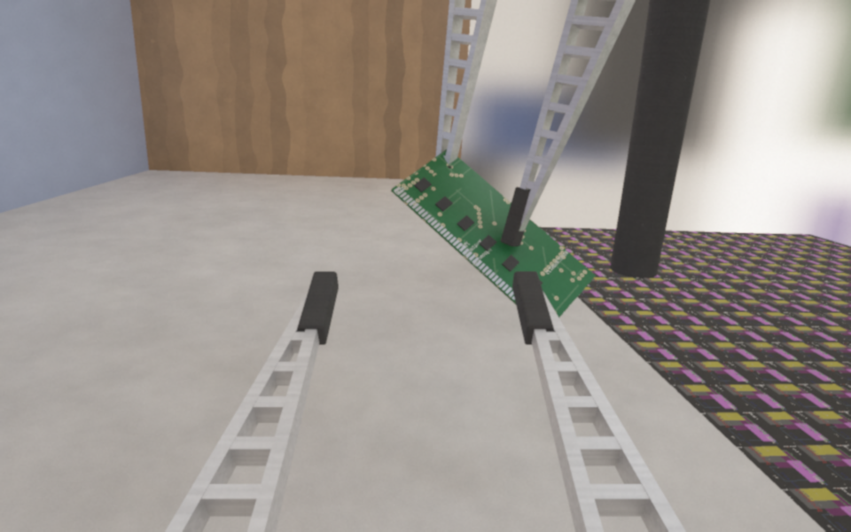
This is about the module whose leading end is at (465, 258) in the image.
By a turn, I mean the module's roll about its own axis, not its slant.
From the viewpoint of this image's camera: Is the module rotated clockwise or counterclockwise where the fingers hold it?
clockwise
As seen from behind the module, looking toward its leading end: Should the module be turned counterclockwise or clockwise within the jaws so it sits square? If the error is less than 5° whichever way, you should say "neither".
clockwise
